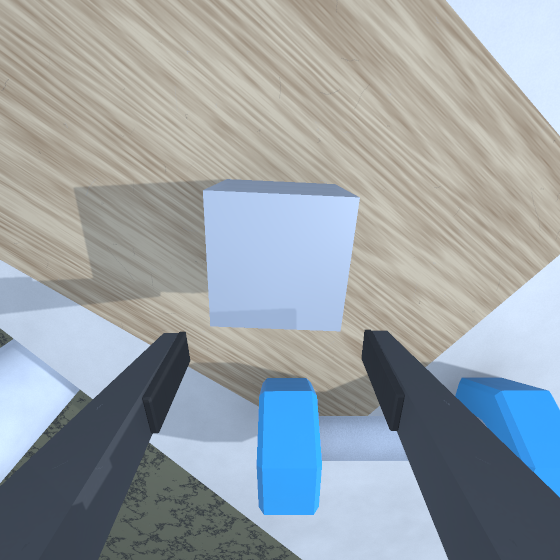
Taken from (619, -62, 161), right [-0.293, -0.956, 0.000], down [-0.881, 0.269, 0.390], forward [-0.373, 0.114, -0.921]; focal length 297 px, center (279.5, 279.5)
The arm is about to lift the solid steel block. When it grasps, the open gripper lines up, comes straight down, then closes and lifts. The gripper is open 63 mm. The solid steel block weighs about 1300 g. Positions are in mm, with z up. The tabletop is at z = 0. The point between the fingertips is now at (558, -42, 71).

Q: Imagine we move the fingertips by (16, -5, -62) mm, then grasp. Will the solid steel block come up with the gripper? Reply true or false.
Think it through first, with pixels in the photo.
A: Open fingertips: (218, 251) and (336, 249)
Their height above the table: 8 mm
Way in: clear.
The fingers overlap it by 43 mm from their tips.
Width at the pads: 56 mm
Once gripped, the pads press on it head-on.
Weight: about 1300 g
Center of mass: (278, 248), 6 mm horizontally from the middle of where it's gripped
The pads can hold that.
Answer: true

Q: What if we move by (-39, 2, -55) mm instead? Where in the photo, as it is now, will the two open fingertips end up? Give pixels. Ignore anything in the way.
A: (239, 344) and (347, 343)

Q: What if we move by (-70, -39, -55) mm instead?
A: (320, 367) and (425, 366)

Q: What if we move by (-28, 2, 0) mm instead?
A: (212, 403) and (370, 401)
